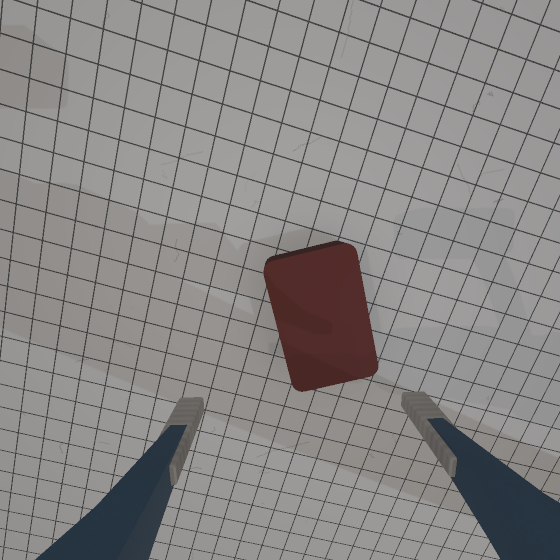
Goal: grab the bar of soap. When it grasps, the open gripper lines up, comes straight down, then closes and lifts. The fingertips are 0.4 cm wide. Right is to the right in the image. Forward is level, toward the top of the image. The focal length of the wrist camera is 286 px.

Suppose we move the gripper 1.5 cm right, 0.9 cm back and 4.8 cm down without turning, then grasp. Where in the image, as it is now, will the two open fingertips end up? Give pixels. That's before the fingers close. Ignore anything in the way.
(250, 365) and (389, 362)

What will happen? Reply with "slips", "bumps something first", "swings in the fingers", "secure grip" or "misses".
secure grip

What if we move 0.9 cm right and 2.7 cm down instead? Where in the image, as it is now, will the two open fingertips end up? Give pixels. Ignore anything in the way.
(235, 370) and (395, 366)

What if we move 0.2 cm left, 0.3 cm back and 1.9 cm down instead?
(209, 385) and (378, 380)
